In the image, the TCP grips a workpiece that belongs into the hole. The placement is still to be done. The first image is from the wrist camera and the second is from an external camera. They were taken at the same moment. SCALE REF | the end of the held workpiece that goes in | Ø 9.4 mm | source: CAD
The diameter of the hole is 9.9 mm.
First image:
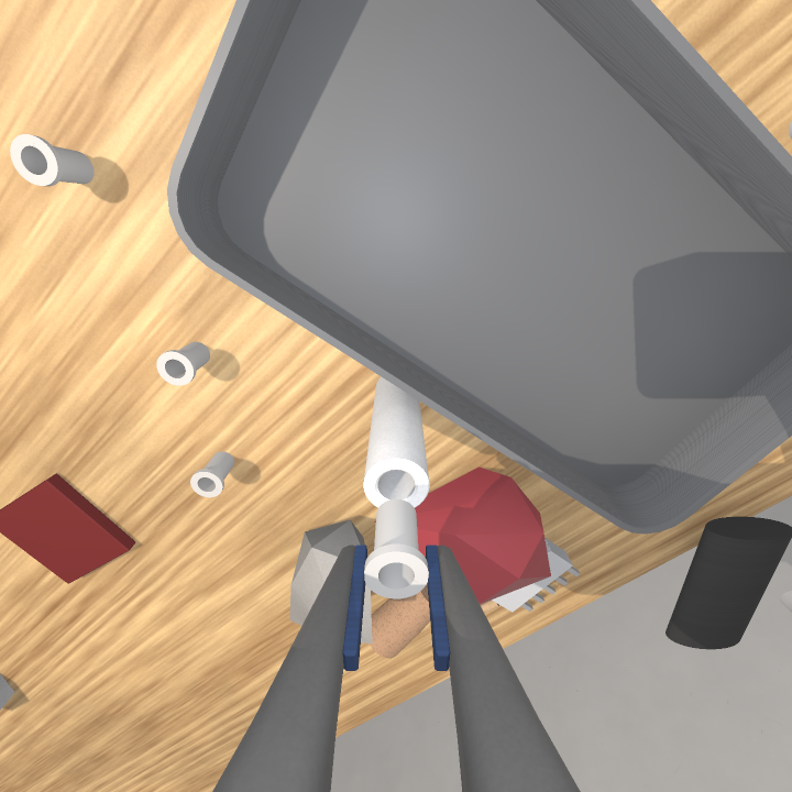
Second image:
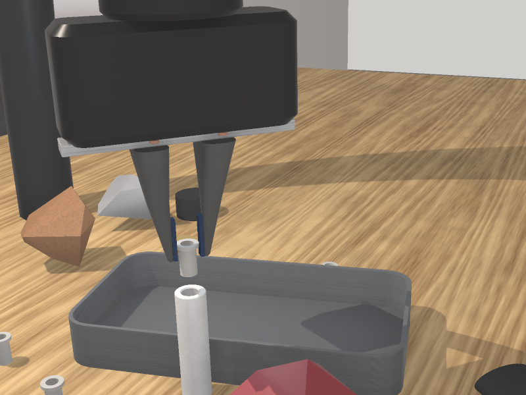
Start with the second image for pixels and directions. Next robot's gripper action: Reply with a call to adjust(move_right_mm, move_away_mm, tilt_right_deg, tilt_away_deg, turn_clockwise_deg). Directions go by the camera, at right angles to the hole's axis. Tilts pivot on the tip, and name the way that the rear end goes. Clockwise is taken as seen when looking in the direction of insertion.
adjust(0.0, 0.0, 0, 0, 0)
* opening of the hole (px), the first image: [396, 487]
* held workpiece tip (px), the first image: [396, 515]
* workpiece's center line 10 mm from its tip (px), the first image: [396, 546]
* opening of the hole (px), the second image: [190, 291]
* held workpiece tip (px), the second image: [188, 273]
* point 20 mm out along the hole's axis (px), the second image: [187, 257]
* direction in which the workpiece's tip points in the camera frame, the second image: [0.03, 0.94, 0.33]
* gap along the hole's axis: 10.8 mm
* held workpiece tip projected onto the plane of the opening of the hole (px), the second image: [190, 291]
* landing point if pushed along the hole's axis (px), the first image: [396, 487]

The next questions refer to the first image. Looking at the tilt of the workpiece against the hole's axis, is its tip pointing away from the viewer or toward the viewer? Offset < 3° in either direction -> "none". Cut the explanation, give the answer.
none

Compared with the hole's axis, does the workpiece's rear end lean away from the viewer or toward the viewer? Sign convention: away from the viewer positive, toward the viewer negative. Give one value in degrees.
0

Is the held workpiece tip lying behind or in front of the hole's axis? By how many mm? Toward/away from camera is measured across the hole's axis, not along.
0.0 mm
